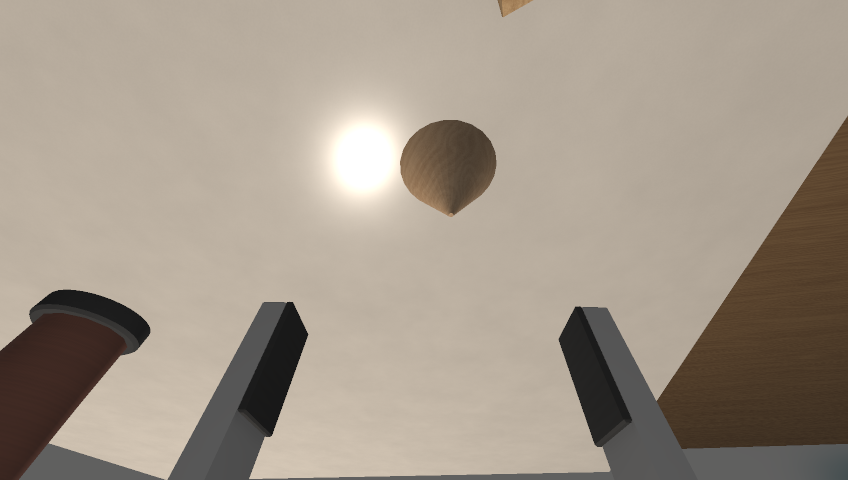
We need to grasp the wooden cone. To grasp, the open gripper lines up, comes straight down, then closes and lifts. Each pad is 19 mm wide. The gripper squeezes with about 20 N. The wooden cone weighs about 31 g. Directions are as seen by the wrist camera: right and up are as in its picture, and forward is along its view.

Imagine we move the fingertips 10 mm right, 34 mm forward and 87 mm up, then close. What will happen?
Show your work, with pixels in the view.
Open fingertips: [353, 110] and [552, 109]
Their height above the table: 32 mm
Way in: clear.
Between the pads: nothing. They close 24 mm to the side of it.
Answer: The fingers miss it, and close on air.

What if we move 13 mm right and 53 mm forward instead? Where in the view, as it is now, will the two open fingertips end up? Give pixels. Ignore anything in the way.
[368, 292] and [542, 294]

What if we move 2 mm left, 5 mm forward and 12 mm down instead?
[300, 348] and [553, 353]

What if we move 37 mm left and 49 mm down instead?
[195, 459] and [456, 467]

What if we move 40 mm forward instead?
[335, 296] and [525, 299]
